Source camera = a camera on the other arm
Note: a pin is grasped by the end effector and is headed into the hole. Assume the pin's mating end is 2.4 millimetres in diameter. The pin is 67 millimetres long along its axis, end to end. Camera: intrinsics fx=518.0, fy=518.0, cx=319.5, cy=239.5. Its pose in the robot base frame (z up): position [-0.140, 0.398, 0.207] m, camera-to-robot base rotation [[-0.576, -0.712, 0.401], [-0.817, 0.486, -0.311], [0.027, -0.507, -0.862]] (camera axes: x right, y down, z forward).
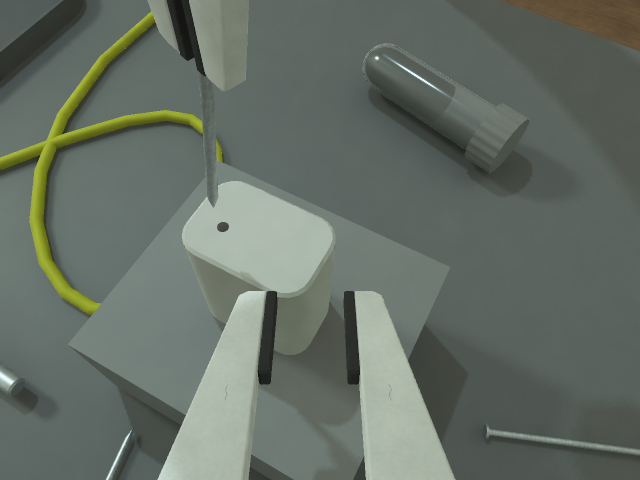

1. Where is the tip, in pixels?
(213, 206)
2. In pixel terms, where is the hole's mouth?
(222, 226)
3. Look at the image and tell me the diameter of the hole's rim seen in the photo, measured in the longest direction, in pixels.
12
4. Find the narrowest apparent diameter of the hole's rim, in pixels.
10
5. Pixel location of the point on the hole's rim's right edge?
(228, 225)
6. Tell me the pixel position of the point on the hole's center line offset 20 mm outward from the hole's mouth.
(210, 179)
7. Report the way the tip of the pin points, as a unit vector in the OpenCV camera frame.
[-0.13, 0.56, 0.82]
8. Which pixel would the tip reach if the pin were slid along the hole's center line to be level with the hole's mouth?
(223, 243)
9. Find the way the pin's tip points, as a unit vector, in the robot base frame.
[0.00, 0.13, -0.99]
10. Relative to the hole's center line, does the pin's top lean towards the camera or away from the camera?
Away
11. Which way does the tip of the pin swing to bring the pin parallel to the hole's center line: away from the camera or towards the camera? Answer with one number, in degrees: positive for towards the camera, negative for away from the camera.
-2
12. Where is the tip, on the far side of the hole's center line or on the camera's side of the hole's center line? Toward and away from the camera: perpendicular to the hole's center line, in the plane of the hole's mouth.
Camera's side
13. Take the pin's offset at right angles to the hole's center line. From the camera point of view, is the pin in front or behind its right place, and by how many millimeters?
In front, 5 mm
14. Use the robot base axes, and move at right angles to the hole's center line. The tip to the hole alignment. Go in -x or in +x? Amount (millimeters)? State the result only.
4 mm +x
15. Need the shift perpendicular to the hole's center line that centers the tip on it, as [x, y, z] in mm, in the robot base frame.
[4.3, -2.4, 0.0]
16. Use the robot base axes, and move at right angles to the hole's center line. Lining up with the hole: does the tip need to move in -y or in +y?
-y
